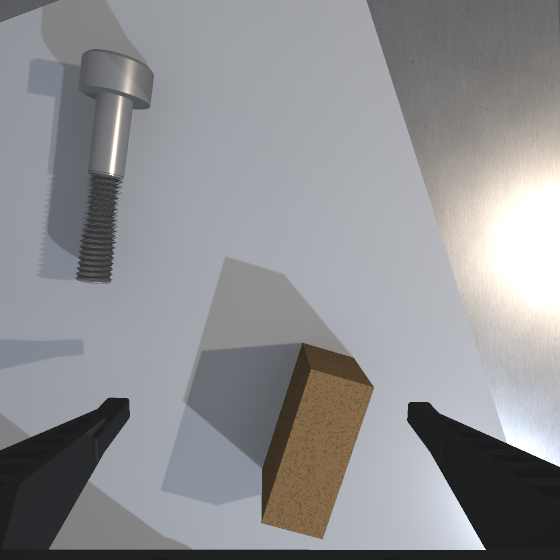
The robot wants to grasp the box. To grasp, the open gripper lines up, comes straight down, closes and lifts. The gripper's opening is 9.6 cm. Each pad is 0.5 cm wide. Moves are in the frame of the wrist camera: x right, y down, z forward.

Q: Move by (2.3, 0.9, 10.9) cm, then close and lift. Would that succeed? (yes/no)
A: yes

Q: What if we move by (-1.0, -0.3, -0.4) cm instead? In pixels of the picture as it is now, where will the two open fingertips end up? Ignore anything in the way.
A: (95, 402) and (382, 406)

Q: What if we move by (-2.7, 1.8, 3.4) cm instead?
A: (94, 425) and (320, 428)
